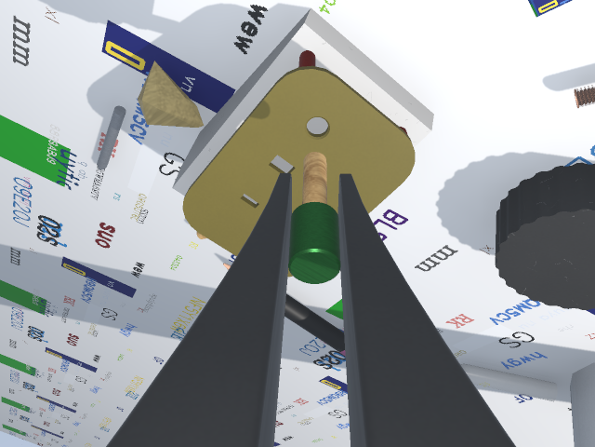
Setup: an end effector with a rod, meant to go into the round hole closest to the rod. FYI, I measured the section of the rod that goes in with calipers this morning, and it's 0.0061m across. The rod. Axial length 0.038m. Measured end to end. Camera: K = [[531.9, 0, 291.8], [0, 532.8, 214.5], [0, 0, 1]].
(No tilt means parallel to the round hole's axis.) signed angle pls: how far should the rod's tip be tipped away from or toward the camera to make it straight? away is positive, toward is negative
+8°
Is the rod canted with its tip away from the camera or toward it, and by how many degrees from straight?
Tip toward the camera, 8°
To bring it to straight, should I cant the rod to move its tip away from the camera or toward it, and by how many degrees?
Tip away from the camera, 8°
